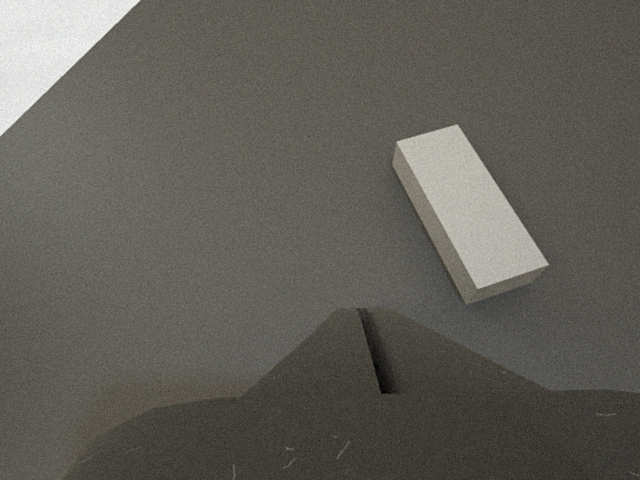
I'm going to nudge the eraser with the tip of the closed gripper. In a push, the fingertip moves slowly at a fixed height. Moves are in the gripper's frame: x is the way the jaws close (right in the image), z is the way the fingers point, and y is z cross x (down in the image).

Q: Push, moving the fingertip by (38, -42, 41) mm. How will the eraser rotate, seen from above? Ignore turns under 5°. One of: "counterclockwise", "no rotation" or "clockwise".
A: clockwise

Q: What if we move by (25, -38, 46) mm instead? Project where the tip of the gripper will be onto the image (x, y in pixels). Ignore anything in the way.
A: (419, 174)

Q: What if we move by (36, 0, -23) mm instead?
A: (518, 369)

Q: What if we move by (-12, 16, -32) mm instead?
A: (318, 455)

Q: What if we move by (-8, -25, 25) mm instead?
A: (329, 226)

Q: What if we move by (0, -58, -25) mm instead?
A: (370, 125)
